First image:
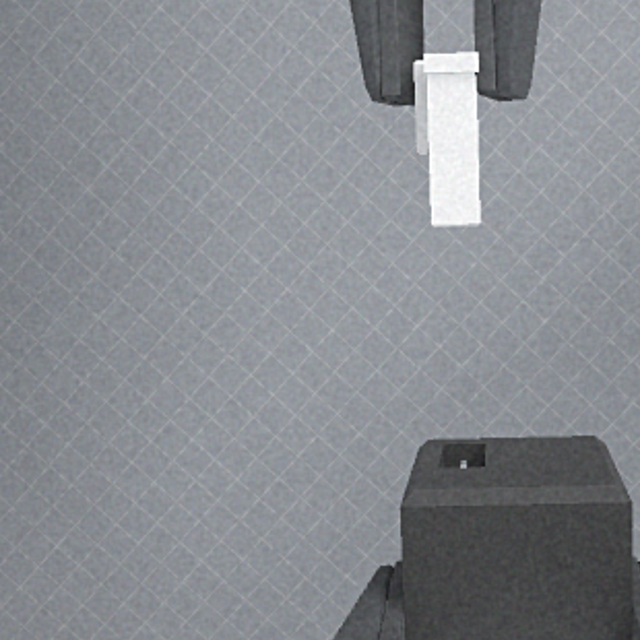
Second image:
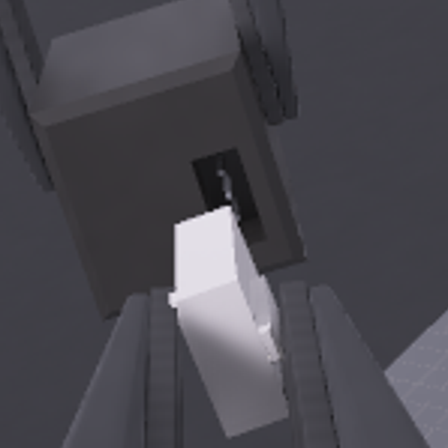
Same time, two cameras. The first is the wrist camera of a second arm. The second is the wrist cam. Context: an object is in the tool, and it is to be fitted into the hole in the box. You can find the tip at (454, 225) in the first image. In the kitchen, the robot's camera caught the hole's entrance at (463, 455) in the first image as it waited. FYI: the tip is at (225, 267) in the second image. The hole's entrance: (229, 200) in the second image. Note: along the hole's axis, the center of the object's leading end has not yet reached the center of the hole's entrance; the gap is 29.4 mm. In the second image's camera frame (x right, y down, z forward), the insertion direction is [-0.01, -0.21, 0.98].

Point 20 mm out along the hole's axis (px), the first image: (458, 299)
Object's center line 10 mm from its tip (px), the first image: (452, 140)
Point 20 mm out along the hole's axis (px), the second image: (235, 271)
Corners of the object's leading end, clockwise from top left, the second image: (176, 223), (229, 204), (272, 310), (220, 329)
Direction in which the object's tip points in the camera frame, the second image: [-0.01, -0.21, 0.98]
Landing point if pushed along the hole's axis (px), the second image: (217, 163)
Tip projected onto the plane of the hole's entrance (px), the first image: (461, 464)
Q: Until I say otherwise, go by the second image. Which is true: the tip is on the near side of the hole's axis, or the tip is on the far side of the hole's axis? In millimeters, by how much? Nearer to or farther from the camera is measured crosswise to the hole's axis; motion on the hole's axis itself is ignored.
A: 4.8 mm to the near side
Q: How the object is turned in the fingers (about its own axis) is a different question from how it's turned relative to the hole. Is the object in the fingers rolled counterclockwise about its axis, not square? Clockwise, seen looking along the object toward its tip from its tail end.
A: Yes
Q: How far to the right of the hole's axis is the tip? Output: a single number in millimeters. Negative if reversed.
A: -1.0
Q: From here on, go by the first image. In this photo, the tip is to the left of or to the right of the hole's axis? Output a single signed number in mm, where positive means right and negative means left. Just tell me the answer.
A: -0.2
